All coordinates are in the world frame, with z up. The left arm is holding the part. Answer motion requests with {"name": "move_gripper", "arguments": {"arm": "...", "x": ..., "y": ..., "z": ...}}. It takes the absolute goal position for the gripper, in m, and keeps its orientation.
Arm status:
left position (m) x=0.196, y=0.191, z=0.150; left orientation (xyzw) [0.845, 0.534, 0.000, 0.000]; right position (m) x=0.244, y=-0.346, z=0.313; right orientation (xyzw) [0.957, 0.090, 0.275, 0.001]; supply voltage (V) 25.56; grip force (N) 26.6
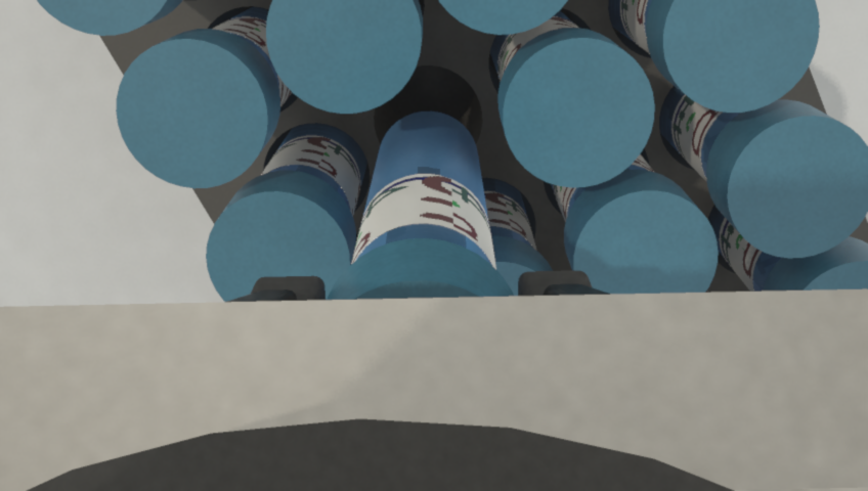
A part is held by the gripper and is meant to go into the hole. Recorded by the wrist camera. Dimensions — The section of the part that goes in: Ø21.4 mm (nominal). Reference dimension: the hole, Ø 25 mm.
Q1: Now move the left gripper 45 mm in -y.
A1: {"name": "move_gripper", "arguments": {"arm": "left", "x": 0.196, "y": 0.146, "z": 0.150}}
